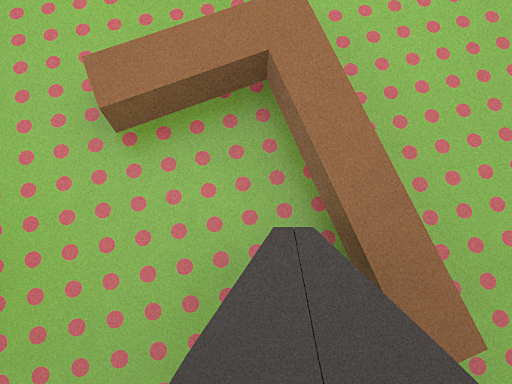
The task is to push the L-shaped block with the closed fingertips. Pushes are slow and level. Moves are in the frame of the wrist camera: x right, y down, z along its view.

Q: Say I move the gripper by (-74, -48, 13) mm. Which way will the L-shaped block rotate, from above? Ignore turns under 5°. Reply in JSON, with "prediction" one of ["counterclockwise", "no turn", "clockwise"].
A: {"prediction": "no turn"}
